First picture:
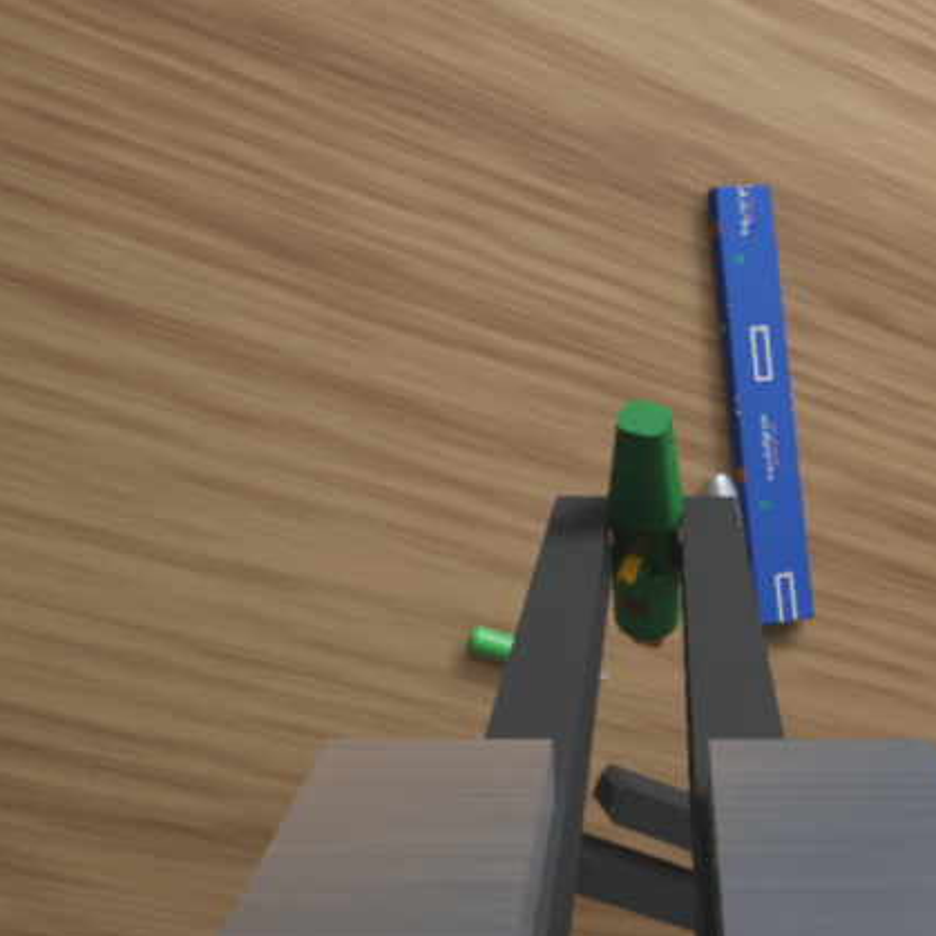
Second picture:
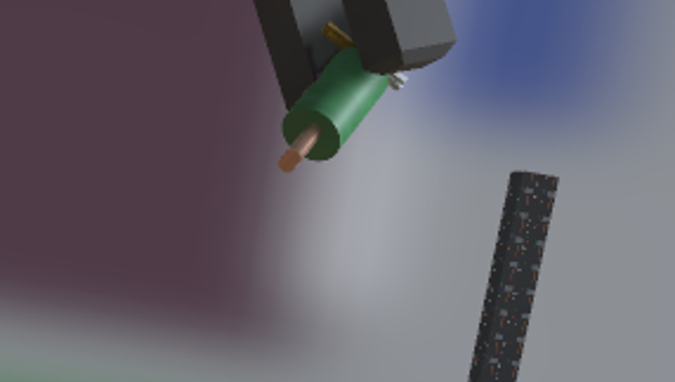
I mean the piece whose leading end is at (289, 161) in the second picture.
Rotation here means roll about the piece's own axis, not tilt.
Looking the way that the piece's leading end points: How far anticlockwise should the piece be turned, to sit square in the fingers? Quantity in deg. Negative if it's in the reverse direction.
18
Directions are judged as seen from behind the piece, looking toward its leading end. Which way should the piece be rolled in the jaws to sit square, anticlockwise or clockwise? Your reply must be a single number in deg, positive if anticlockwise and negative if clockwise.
18
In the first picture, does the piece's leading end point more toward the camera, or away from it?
away
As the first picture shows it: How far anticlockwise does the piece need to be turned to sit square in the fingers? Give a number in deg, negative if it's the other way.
18
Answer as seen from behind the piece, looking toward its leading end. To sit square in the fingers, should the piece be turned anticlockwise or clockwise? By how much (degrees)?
anticlockwise, 18°
